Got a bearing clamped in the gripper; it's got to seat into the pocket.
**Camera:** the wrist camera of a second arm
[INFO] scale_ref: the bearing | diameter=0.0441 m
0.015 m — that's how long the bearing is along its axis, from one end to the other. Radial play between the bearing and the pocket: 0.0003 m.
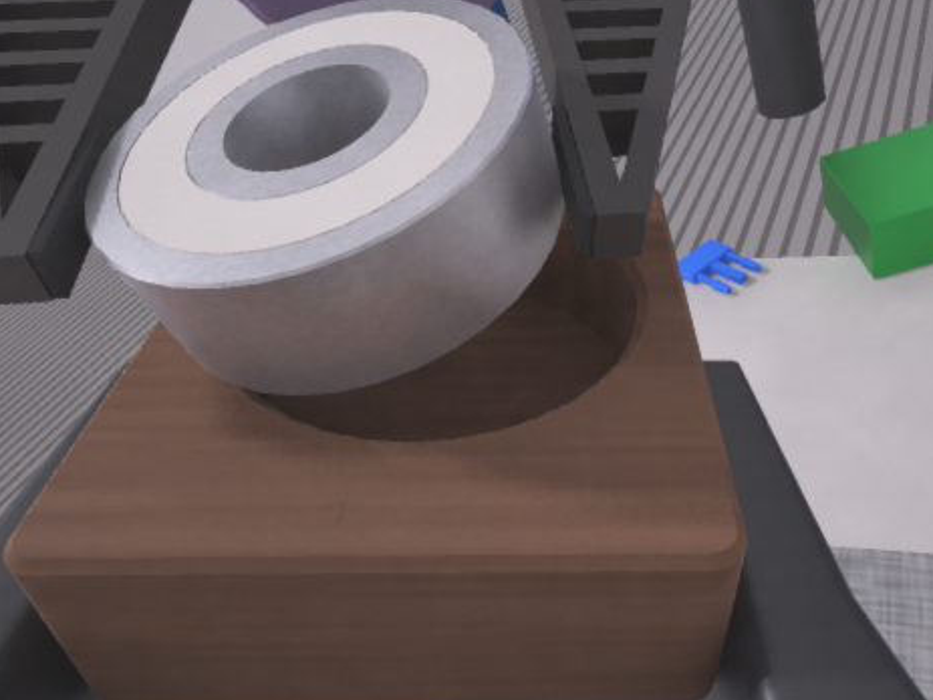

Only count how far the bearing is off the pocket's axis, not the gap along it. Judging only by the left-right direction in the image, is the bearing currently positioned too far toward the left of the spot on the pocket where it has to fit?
Yes
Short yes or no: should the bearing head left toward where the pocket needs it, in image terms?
No
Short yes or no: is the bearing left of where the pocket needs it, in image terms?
Yes
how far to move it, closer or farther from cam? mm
closer, 4.0 mm
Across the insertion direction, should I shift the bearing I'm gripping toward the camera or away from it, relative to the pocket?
I should shift it toward the camera.
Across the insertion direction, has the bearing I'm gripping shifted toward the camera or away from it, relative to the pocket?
It has shifted away from the camera.
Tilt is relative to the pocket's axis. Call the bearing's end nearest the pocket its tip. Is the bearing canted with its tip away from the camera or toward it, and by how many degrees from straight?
Tip away from the camera, 10°
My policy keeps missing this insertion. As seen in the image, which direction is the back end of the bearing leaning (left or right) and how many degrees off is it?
Left, 14 degrees
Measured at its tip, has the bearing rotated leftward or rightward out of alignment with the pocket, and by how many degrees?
Rightward, 14°
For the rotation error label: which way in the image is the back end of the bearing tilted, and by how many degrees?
Left, 14°
